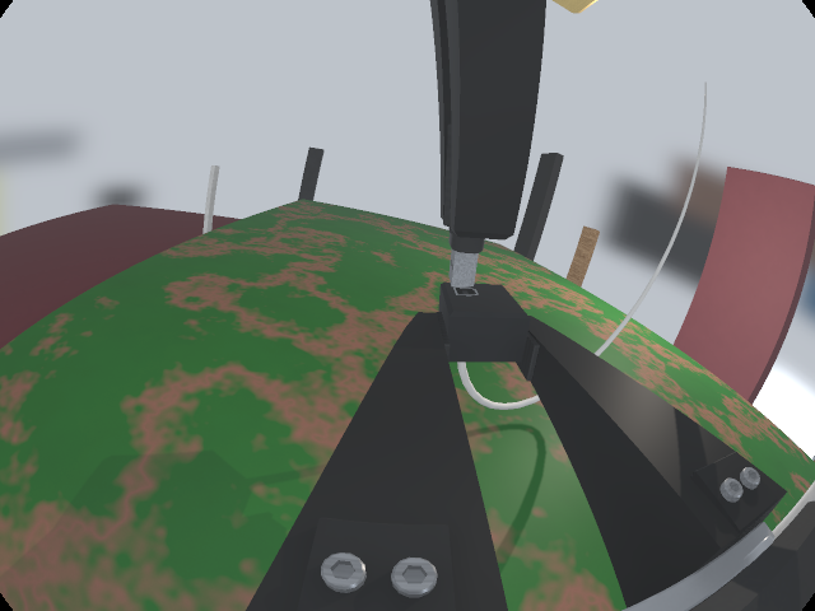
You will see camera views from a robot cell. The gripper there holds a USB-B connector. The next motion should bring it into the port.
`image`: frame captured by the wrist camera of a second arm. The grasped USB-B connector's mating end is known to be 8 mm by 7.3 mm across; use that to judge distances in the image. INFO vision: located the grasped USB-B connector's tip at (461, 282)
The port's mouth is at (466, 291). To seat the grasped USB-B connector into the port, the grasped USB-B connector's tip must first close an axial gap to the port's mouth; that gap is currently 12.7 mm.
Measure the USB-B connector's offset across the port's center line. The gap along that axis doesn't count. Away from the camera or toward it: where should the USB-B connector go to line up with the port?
Away from it
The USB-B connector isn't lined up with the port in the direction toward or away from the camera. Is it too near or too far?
Too near
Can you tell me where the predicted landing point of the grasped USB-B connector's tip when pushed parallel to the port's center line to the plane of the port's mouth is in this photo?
(457, 318)
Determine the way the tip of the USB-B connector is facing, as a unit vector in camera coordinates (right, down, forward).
[-0.04, 0.87, 0.50]
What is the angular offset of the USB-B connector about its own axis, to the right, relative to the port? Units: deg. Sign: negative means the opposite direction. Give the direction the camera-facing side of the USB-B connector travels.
0
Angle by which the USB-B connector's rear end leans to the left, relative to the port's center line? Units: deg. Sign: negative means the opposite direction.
-2
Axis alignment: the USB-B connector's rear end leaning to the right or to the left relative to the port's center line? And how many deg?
Right, 2°
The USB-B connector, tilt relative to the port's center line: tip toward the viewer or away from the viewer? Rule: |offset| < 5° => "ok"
Away
